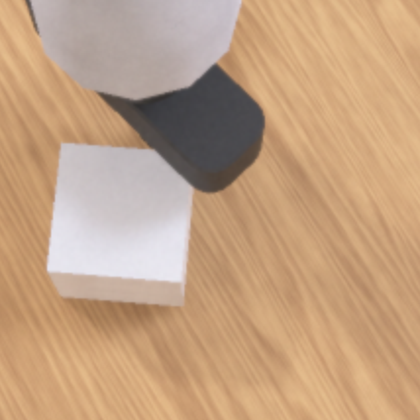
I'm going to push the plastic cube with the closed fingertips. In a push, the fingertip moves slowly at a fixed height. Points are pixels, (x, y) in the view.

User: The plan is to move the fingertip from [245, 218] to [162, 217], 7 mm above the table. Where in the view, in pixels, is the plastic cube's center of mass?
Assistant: [124, 227]

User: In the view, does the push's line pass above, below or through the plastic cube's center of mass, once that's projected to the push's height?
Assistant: Above it

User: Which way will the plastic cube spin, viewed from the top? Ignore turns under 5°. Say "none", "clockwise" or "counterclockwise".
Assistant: counterclockwise
